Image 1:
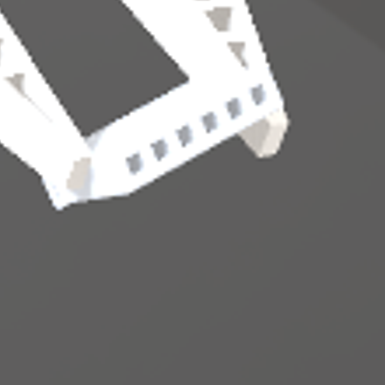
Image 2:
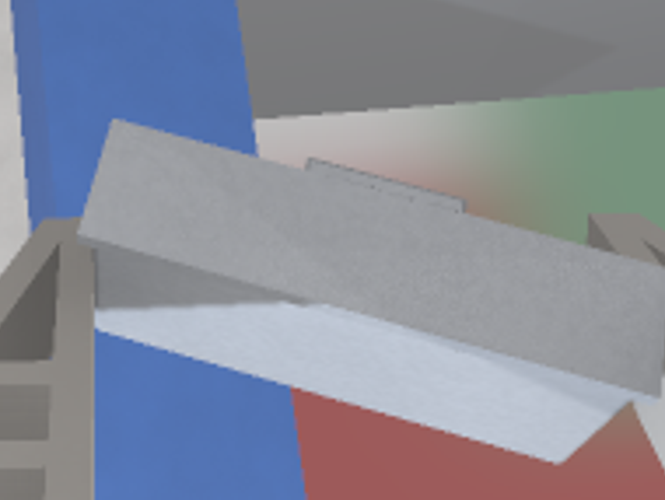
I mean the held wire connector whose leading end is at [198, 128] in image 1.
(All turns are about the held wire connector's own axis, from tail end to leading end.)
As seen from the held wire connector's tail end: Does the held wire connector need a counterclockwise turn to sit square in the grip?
yes
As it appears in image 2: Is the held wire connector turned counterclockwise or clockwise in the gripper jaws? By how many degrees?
16° clockwise
